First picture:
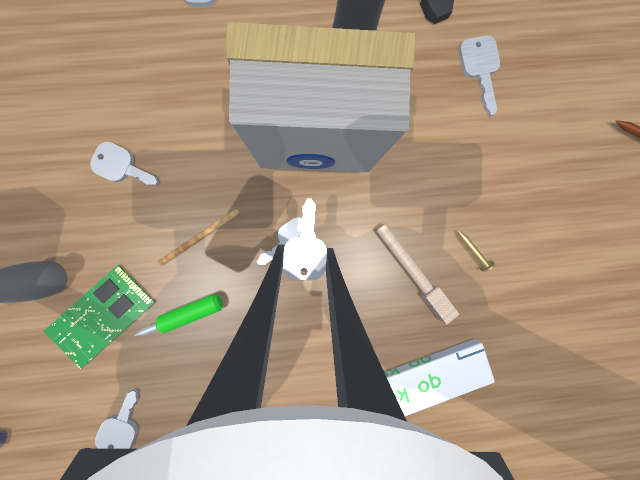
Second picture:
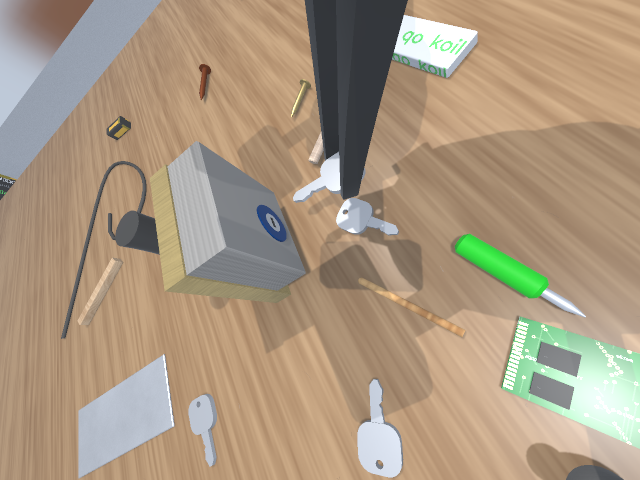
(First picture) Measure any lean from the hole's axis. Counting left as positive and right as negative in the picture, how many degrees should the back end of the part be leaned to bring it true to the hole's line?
-3.1°

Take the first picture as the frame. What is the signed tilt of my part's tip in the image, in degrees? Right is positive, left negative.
3.1°

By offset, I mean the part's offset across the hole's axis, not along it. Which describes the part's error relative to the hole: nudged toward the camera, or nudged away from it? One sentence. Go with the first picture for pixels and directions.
It's nudged toward the camera.

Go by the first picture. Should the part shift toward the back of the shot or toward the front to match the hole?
Toward the back
